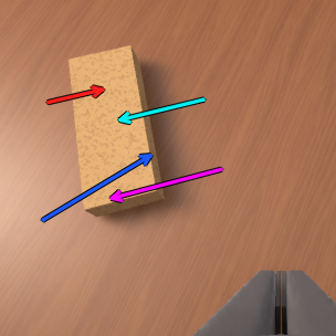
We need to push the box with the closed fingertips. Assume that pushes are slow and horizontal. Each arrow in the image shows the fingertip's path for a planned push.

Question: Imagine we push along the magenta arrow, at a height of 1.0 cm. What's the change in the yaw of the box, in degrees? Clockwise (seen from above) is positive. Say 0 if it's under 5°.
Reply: 28
